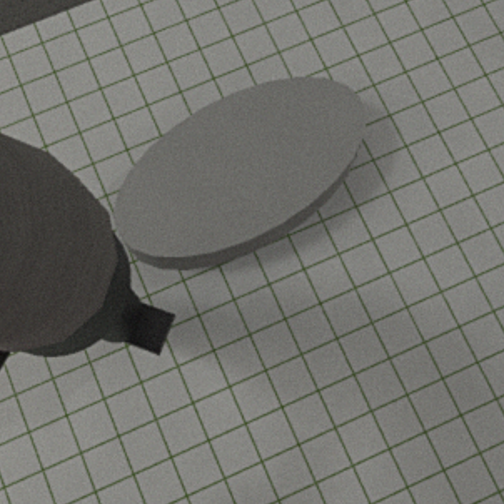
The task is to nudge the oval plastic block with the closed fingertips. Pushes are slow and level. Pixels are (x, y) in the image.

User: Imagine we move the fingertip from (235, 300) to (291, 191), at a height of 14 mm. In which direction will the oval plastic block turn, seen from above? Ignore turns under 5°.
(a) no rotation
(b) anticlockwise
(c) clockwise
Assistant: b
